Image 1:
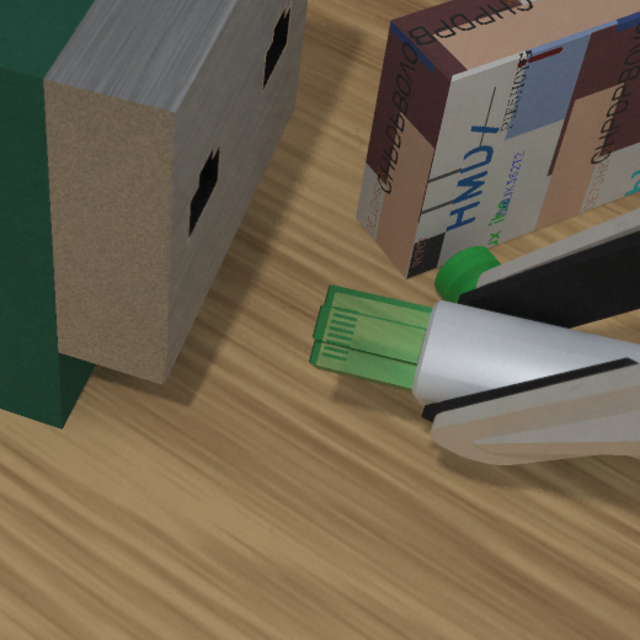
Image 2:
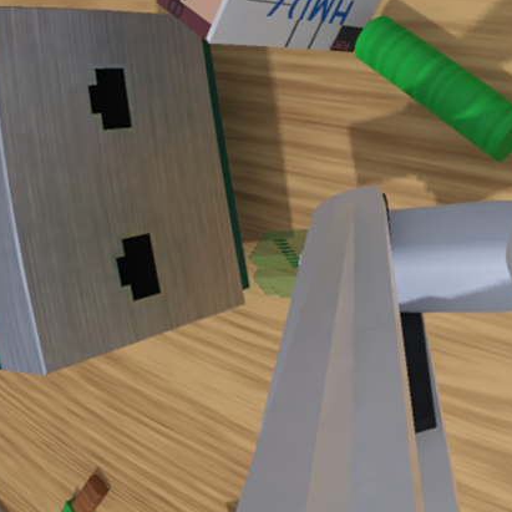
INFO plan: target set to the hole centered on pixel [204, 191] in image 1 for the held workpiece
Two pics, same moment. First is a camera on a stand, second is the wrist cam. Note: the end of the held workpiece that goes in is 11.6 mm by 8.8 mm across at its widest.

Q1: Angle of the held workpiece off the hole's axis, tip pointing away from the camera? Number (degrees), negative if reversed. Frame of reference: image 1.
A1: 4
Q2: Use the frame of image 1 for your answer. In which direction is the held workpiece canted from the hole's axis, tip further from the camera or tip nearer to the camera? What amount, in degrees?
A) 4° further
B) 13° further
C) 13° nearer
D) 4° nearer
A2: A
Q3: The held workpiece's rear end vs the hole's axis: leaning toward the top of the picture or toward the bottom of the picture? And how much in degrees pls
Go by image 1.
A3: Up, 3°
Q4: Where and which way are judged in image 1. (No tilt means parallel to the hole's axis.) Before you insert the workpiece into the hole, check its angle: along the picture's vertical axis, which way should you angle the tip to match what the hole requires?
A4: Up
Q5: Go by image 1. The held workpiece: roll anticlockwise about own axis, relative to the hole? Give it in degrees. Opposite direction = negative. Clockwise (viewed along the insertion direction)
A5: 34
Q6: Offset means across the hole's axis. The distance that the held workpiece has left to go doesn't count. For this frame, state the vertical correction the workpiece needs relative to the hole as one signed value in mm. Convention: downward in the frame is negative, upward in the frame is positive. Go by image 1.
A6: +13.9 mm
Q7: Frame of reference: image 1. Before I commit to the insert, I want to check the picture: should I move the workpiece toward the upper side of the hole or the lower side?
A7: Move it toward the upper side in the picture.
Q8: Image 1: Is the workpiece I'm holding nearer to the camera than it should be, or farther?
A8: It's farther than it should be.
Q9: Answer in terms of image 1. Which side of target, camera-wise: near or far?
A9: Far.
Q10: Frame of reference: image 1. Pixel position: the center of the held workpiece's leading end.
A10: [322, 326]
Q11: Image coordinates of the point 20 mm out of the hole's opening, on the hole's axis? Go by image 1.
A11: [342, 229]
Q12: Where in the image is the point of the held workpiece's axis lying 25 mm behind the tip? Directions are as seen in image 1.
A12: [499, 369]
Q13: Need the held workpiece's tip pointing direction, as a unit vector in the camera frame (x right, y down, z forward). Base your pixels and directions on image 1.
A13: [-0.90, -0.22, 0.36]
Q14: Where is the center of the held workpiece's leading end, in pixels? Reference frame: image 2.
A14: [272, 265]
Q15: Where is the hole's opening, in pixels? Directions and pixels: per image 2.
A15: [141, 266]
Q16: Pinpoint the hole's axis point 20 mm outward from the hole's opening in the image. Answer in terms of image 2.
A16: [210, 260]
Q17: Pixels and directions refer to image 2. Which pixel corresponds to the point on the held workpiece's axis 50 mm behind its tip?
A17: [501, 256]
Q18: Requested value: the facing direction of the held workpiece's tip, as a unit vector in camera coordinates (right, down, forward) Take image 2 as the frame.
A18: [-0.78, 0.04, 0.63]
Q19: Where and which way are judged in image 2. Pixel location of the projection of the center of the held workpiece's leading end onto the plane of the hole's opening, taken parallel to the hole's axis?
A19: [202, 271]
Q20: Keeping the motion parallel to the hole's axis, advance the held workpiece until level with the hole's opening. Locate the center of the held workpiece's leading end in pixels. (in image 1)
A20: [189, 288]
